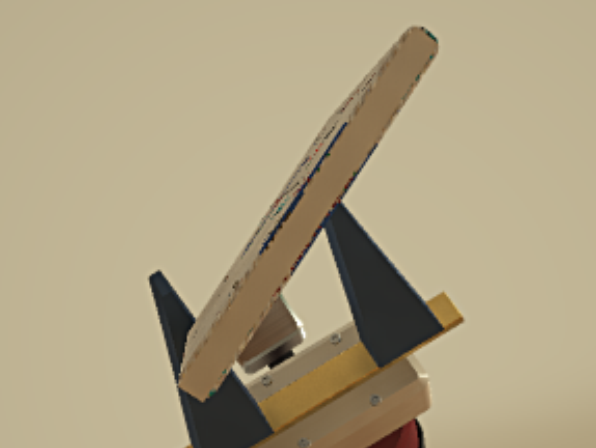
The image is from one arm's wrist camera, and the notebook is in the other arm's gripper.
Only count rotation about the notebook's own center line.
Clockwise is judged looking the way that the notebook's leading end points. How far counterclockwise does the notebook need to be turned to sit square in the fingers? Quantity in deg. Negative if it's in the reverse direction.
26
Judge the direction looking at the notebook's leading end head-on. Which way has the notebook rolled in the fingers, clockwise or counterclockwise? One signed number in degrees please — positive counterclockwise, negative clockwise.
26
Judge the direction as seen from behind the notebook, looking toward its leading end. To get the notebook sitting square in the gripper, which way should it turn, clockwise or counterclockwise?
Counterclockwise
